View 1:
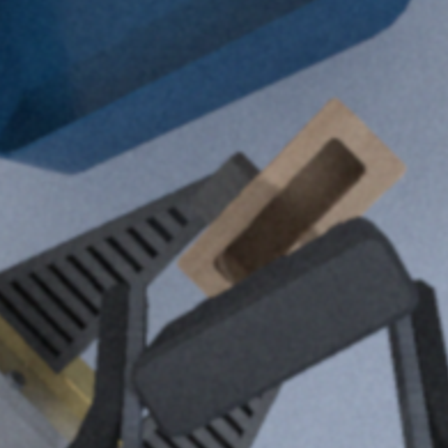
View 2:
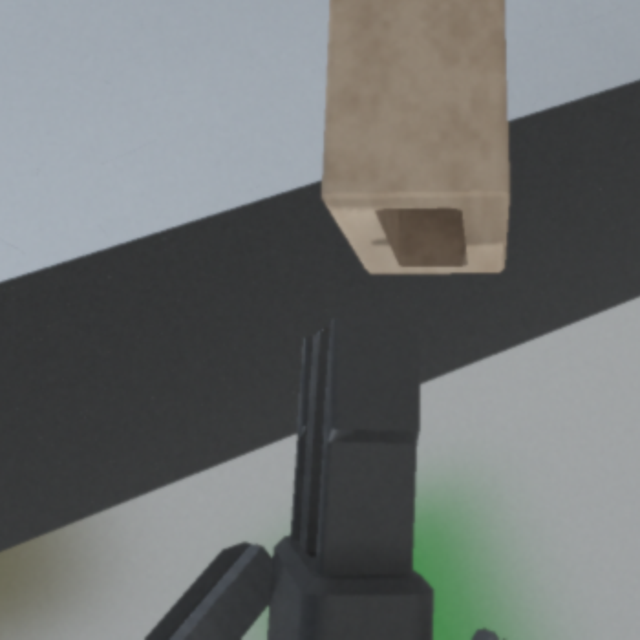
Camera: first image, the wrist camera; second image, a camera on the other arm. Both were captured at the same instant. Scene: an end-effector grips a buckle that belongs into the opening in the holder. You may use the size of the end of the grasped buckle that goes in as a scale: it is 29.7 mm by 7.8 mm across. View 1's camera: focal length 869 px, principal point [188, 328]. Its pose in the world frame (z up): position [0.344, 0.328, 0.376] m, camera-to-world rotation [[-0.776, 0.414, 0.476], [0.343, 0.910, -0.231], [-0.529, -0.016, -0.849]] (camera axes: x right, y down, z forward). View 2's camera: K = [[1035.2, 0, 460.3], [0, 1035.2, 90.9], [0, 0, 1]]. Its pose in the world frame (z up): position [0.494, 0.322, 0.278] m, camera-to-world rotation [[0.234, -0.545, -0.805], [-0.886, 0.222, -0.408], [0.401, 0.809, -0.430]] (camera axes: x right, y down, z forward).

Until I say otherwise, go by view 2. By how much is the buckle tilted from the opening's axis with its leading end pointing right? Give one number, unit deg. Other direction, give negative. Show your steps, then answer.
Leading end at [356, 331]
20 mm back along its center line: [344, 551]
If it were straight, that would be at [350, 552]
The difference has a component of 6.0 px left
At about 10.89 px/mm, that's 6.0 / 10.89 = 0.6 mm
Its rear end leans asin(0.6 / 20) = 2° that way, so its leading end points right
Answer: +2

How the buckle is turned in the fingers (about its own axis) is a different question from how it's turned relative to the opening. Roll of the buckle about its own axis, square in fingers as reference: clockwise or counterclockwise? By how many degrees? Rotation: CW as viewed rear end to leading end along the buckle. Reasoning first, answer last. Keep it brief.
Across its leading end, its midline runs from [316, 329] to [395, 332]
Square in the fingers, that would run from [324, 328] to [386, 334]
So it's rolled about 30° counterclockwise
Answer: Counterclockwise, 30°

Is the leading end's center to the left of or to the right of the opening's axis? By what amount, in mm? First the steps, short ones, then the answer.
Leading end at [356, 331], opening at [426, 241]
Gap along the axis ≈ 10.4 mm
Pushed straight in, it lands at [359, 227]
Its miss has a component of 67.7 px left
Scale that way ≈ 9.53 px/mm
Offset = 67.7 / 9.53 = 7.1 mm
Answer: Left, 7.1 mm

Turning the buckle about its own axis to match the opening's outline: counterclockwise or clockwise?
Counterclockwise

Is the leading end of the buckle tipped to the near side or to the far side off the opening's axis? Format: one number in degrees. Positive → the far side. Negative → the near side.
-3

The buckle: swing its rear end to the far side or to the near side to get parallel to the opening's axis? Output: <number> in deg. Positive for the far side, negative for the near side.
-3

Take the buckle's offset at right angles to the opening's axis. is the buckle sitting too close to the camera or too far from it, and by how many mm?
too close to the camera, 6.6 mm
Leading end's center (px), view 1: [279, 283]
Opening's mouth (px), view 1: [287, 217]
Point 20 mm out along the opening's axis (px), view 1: [277, 228]
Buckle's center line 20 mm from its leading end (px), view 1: [275, 304]
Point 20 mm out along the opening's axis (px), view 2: [425, 435]
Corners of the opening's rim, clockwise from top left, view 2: [373, 208], [461, 207], [468, 266], [399, 267]
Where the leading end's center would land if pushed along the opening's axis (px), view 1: [284, 274]

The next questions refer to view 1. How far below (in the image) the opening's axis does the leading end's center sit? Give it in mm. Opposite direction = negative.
+9.7

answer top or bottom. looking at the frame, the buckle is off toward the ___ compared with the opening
bottom
